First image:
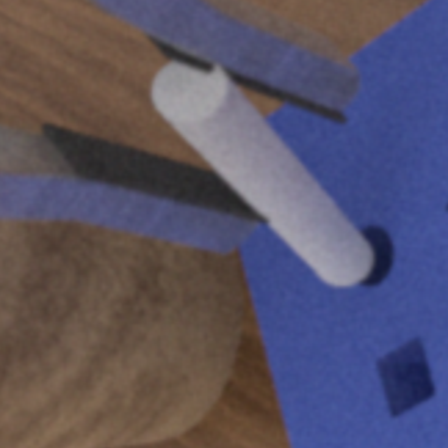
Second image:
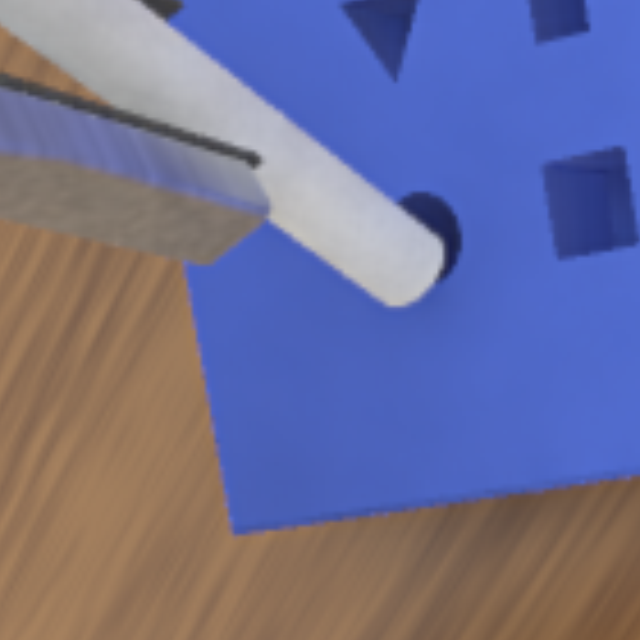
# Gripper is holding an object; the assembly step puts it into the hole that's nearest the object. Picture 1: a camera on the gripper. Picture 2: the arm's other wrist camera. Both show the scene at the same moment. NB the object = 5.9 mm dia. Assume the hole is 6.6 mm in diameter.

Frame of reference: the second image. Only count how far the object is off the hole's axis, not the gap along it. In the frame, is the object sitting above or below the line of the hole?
Below
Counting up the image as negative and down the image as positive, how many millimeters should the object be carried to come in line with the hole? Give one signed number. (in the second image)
-2.2 mm
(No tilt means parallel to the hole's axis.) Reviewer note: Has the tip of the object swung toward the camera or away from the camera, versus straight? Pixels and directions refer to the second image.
The tip has swung 10° toward the camera.
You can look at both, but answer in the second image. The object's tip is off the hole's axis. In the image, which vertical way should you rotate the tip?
Up
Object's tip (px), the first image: (344, 260)
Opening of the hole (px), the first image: (371, 256)
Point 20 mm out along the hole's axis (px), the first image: (201, 223)
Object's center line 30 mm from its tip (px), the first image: (216, 119)
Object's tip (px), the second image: (409, 269)
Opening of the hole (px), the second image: (422, 238)
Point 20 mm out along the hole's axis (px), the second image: (214, 228)
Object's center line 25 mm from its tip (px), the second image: (124, 53)
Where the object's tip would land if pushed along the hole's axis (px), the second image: (424, 269)
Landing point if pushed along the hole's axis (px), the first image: (356, 262)
